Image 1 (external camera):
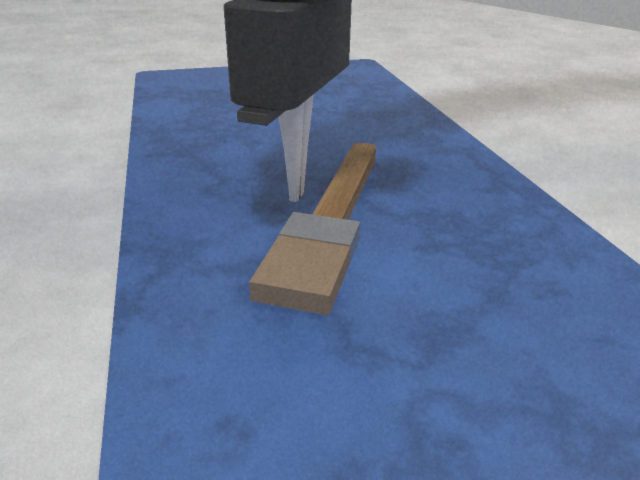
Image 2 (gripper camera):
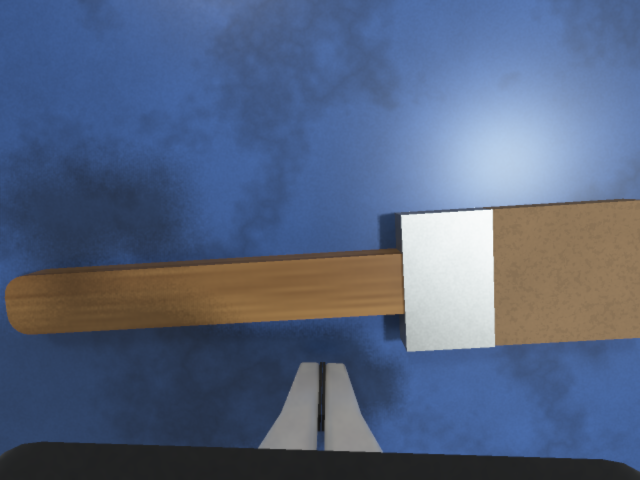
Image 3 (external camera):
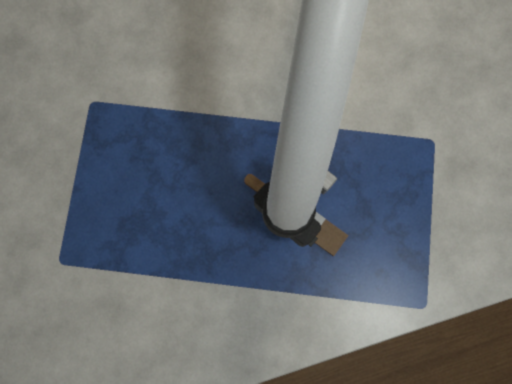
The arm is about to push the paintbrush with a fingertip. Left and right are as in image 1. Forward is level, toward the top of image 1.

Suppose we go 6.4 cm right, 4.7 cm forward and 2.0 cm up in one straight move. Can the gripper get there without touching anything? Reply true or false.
true
